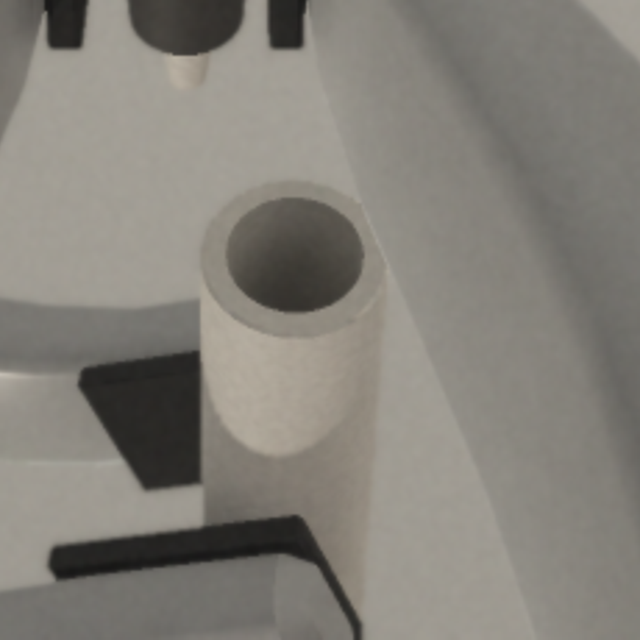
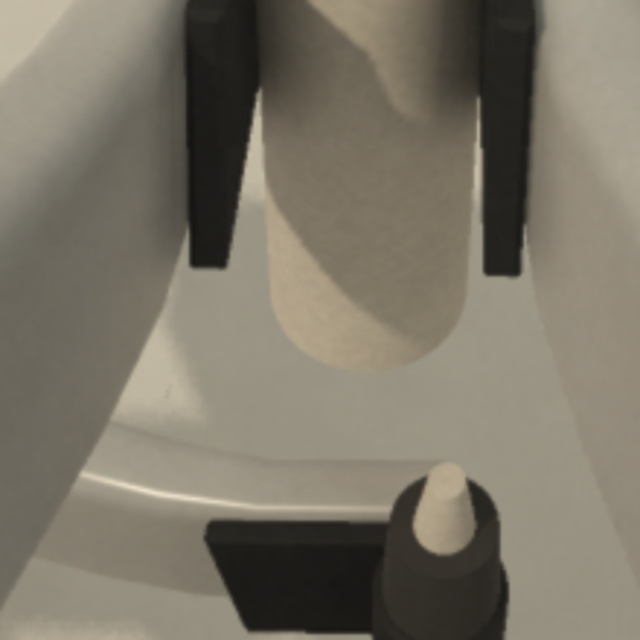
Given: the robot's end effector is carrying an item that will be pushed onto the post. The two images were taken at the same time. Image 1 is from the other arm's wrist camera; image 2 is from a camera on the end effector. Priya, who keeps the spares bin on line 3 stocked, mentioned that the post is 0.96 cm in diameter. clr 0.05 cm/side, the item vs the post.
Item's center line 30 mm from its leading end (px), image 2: (370, 20)
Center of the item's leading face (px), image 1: (294, 253)
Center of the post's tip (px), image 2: (447, 480)
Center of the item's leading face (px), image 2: (369, 286)
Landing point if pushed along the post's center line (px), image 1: (298, 148)
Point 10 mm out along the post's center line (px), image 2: (451, 410)
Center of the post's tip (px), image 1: (187, 75)
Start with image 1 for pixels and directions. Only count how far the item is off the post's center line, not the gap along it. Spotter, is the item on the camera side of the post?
Yes
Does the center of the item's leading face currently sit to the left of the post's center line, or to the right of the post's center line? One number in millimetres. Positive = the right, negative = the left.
+8.3
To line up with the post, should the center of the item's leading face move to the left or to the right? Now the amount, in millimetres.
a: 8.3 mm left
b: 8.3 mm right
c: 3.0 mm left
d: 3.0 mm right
a
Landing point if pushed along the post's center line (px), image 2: (368, 374)
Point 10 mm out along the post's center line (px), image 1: (189, 163)
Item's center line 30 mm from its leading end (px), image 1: (287, 477)
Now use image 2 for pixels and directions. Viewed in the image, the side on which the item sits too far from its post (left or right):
Left
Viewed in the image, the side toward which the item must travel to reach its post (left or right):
Right
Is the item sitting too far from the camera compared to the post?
Yes
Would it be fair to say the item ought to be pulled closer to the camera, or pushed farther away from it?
pulled
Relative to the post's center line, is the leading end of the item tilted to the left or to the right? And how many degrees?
0 degrees
